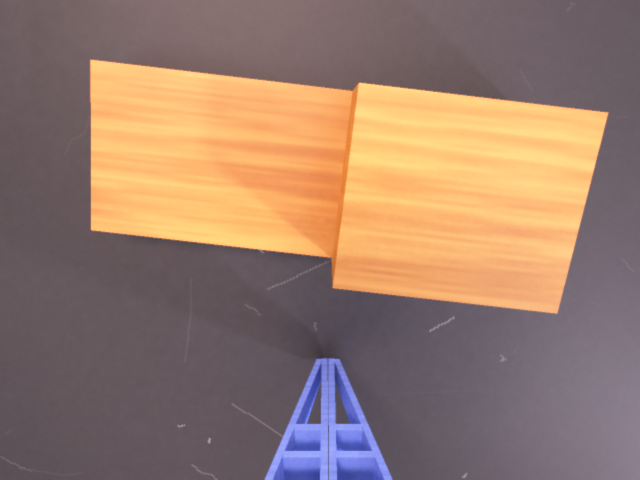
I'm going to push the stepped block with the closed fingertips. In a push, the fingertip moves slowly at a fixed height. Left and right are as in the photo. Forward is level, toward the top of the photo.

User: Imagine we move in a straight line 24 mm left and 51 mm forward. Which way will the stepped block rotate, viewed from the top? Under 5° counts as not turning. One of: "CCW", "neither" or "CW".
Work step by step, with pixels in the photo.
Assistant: The push goes from [328, 366] to [238, 190].
In the photo, it goes mostly up.
The center of mass is at [360, 179]. Projected to the push's height, it's at [357, 175].
The push's line passes left of the center of mass.
Pushing up, left of the center of mass, turns it clockwise.
Answer: CW

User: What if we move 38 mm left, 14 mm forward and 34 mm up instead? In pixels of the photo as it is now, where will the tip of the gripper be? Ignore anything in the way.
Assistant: [151, 387]
